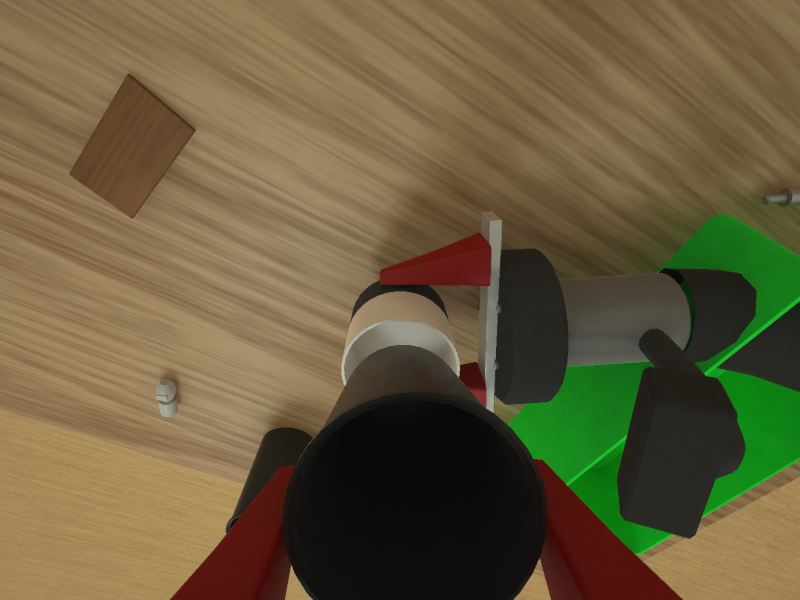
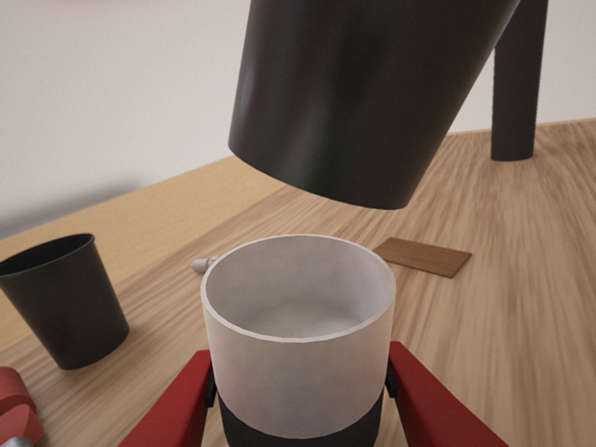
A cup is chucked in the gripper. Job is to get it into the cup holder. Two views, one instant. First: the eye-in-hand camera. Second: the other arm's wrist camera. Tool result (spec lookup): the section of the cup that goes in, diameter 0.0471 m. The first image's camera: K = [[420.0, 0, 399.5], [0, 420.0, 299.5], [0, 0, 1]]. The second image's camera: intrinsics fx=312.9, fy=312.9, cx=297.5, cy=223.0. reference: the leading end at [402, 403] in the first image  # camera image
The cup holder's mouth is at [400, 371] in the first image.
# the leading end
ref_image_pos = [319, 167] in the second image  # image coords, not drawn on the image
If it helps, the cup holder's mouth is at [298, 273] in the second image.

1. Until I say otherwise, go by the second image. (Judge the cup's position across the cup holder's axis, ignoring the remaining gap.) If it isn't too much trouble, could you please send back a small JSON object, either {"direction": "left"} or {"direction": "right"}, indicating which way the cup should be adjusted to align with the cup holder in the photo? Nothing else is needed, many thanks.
{"direction": "left"}

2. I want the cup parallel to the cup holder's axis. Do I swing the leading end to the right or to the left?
Right

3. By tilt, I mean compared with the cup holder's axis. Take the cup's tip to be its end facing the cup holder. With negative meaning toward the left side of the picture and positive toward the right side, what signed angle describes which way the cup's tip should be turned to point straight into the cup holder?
+19°
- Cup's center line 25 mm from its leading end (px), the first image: [405, 428]
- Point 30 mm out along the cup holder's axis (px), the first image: [401, 413]
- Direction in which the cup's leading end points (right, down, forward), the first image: [-0.03, -0.09, 1.00]
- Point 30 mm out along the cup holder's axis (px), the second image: [295, 173]
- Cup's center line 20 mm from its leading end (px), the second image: [347, 86]
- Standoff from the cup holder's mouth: 31.6 mm
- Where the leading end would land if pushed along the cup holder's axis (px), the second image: [318, 273]
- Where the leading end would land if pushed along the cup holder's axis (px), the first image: [401, 360]
